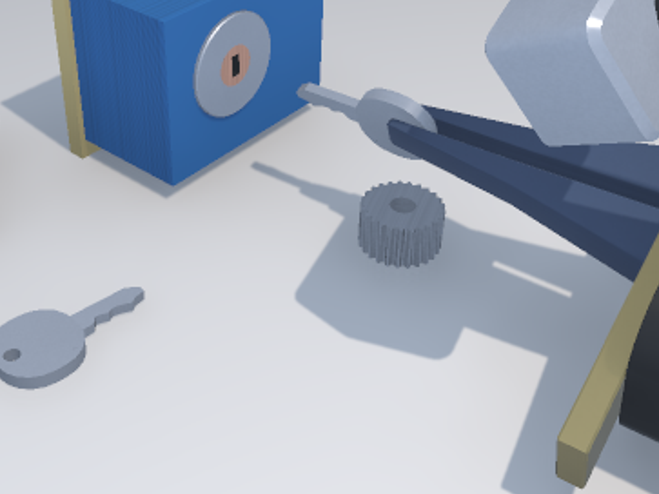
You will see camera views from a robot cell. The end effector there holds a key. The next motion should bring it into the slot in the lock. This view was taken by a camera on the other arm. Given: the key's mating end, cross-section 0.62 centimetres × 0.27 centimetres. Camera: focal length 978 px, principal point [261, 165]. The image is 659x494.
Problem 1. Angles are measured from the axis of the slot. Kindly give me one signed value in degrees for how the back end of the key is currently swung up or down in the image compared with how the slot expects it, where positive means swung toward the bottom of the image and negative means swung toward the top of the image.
-3°

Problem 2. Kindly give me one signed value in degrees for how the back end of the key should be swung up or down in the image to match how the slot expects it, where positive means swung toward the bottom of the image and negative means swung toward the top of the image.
+3°

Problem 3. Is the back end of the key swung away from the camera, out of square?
Yes

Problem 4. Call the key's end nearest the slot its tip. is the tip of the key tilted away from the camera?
no

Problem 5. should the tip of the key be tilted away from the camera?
yes
